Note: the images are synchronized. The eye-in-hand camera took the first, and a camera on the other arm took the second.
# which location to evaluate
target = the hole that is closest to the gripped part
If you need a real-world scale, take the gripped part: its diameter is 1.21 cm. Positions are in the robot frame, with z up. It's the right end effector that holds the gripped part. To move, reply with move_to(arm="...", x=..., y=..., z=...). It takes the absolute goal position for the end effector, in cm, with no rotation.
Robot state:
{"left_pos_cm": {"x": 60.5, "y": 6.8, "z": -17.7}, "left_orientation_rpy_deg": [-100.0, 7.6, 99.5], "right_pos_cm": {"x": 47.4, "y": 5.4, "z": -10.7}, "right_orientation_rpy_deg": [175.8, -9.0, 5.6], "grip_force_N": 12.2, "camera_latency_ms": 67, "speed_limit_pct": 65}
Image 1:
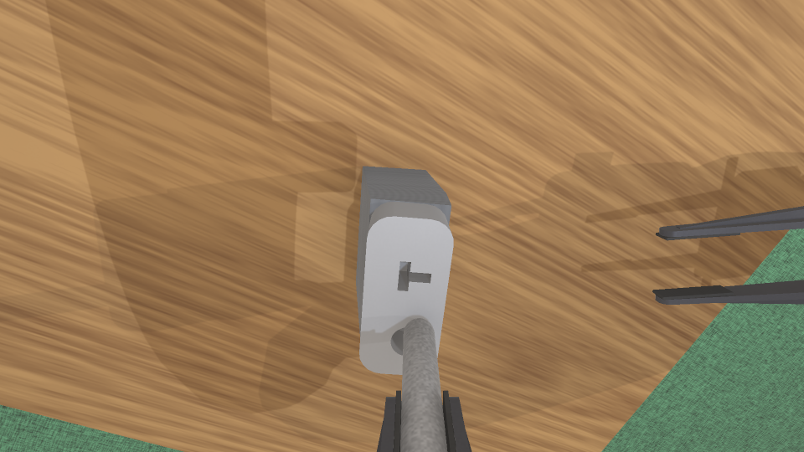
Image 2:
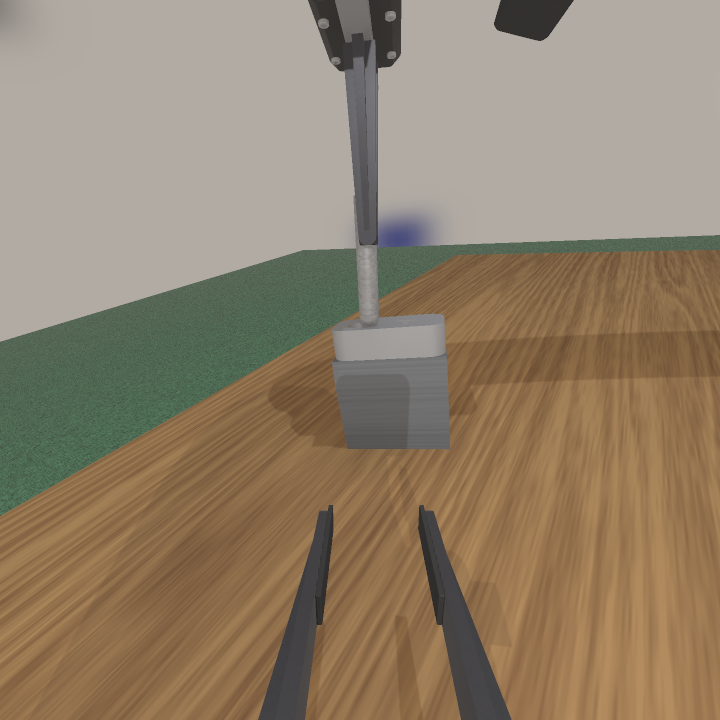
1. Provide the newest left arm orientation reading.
[-100.0, 7.6, 99.5]

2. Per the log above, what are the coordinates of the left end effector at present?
{"x": 60.5, "y": 6.8, "z": -17.7}
